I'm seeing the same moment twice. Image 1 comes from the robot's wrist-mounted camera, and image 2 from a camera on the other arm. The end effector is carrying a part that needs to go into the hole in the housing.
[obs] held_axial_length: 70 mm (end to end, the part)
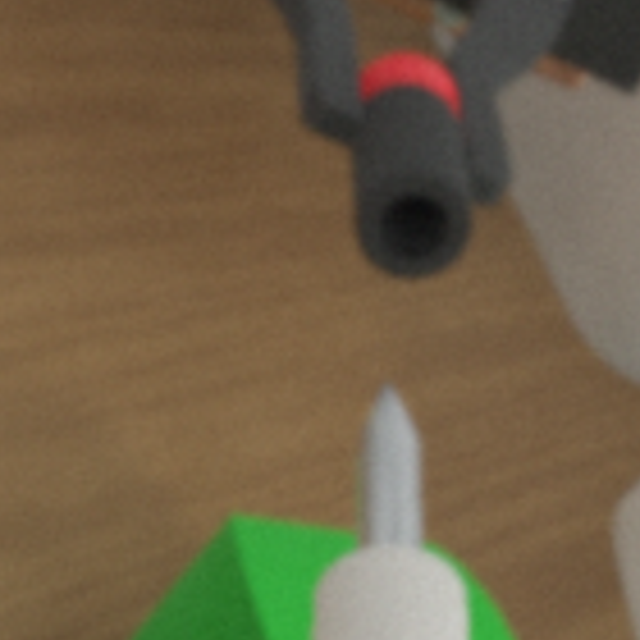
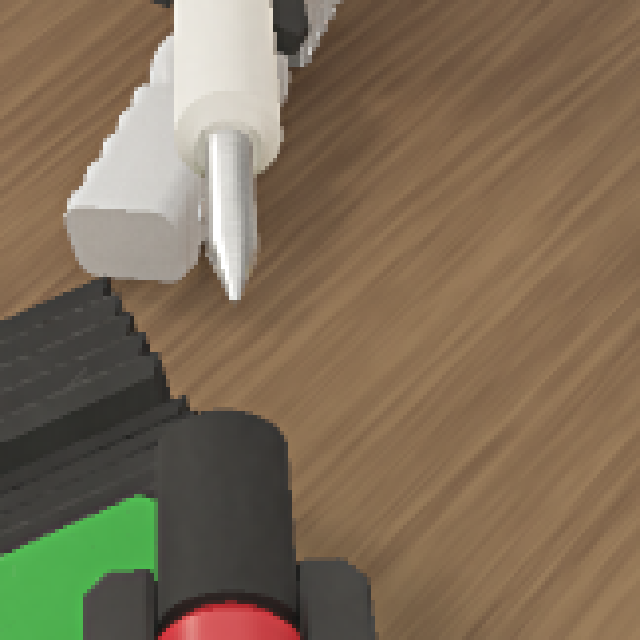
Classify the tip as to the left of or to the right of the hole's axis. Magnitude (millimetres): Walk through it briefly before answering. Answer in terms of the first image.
Tip at [387, 388], hole at [414, 227]
Gap along the axis ≈ 19.9 mm
Pushed straight in, it lands at [377, 261]
Its miss has a component of 39.8 px to the left
Scale that way ≈ 11.45 px/mm
Offset = 39.8 / 11.45 = 3.5 mm
So: 3.5 mm left
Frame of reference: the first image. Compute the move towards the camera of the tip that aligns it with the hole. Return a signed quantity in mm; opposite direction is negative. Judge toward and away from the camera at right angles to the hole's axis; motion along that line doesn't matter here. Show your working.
The first image: tip at [387, 388], hole at [414, 227]
The second image: tip at [235, 302], hole at [222, 448]
Let g be the gap along the axis, d the offset away from the first image's camera, and s the offset to the right in the first image
s ≈ -3.5 mm
In the first image it looks 11.7 mm out along the axis: 0.47 g + 0.88 d + 0.02 s = 11.7
In the second image it looks 12.9 mm out along the axis: 0.78 g - 0.54 d + 0.32 s = 12.9
Solving: g = 19.9 mm, d = 2.8 mm
So: 2.8
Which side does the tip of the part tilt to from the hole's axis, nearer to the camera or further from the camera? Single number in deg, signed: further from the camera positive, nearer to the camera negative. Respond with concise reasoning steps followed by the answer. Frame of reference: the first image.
If it were straight, the part would be seen about 33° from end-on
It's seen about 37° from end-on
Its tail end leans 37 - 33 = 4° further from the camera, so its tip points nearer to the camera
So: -4
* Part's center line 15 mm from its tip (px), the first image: [388, 513]
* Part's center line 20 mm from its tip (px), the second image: [229, 165]
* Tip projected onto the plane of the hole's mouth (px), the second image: [243, 480]
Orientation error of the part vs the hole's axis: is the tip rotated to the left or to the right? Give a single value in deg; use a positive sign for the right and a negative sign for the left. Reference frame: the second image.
0
